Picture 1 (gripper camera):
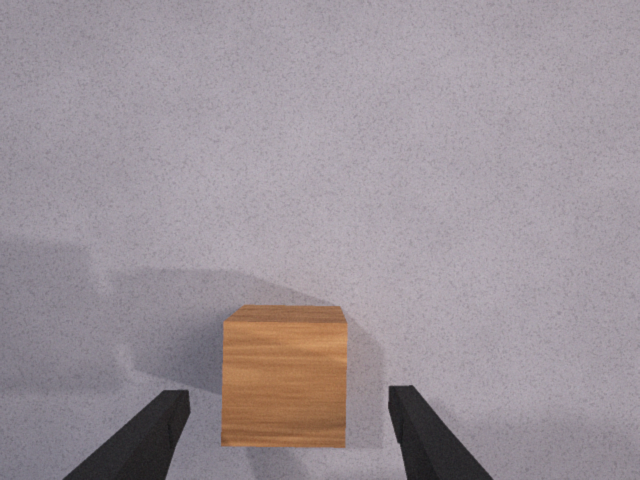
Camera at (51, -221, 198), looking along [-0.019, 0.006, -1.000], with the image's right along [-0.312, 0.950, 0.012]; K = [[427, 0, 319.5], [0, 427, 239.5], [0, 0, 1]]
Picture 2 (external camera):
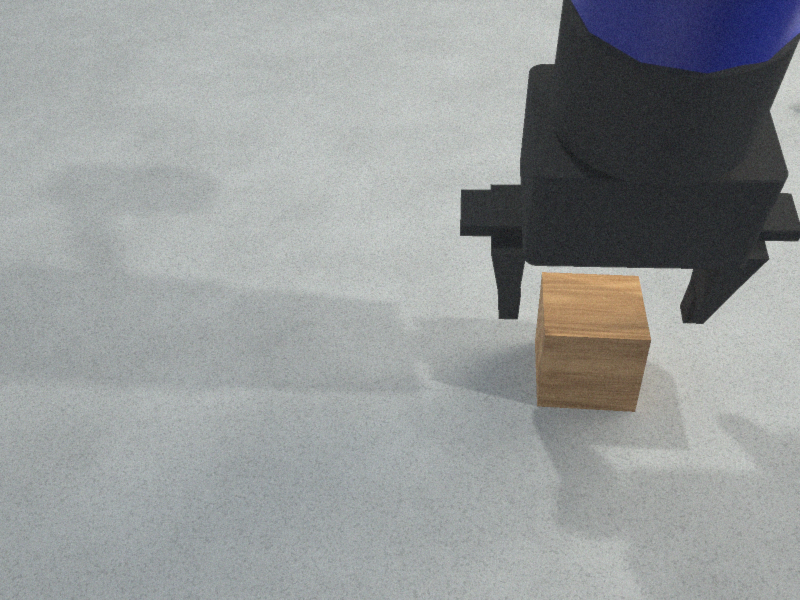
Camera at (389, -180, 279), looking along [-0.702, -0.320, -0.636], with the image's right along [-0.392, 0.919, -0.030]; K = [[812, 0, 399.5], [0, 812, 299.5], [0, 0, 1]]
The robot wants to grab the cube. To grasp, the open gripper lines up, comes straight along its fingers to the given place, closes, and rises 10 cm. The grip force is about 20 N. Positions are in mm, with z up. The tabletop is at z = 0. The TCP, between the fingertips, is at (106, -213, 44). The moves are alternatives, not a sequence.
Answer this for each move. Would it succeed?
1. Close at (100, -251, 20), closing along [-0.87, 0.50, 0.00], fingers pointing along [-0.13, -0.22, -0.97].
No
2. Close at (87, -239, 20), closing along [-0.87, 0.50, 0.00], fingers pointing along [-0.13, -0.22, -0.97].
No
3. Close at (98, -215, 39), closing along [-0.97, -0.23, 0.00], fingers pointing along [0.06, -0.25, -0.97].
Yes
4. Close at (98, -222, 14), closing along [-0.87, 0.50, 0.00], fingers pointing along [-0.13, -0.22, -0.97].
Yes
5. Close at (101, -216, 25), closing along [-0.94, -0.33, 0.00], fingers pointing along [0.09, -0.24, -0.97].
Yes
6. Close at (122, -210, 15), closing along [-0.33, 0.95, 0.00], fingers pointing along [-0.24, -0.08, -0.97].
Yes
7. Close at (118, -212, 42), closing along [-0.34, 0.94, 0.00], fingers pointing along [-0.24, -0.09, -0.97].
Yes
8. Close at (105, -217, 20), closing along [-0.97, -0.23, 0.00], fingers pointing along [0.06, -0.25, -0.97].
Yes
